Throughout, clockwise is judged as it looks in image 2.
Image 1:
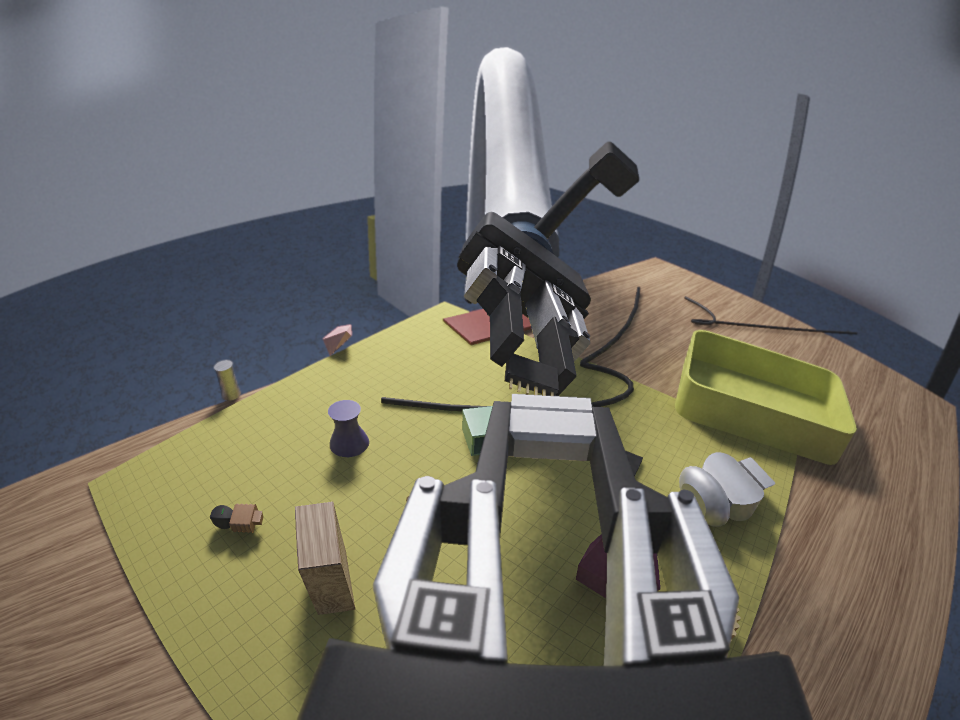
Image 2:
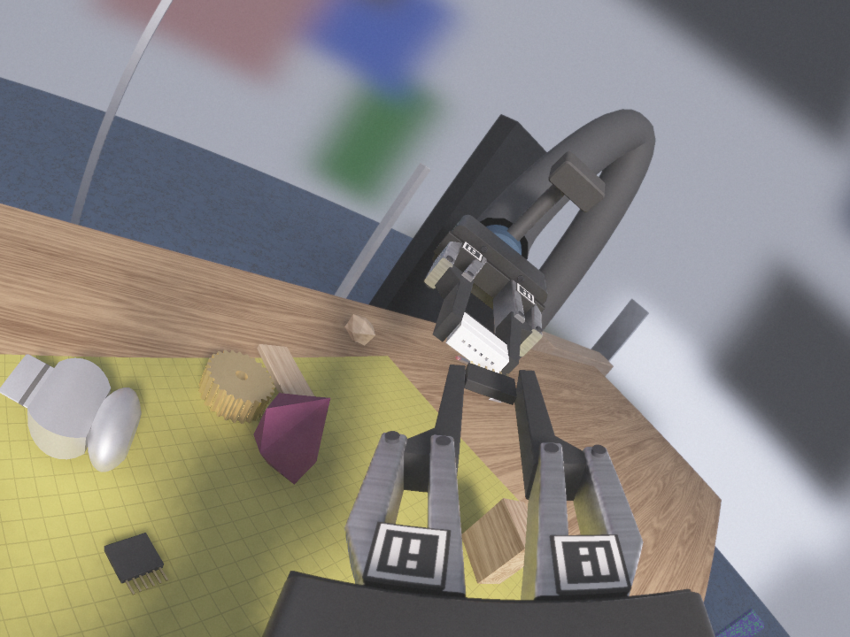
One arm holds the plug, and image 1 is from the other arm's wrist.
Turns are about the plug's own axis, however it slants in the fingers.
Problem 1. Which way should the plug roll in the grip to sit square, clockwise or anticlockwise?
Anticlockwise
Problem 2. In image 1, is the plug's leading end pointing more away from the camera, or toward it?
Toward
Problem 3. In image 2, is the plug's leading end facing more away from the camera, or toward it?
Away
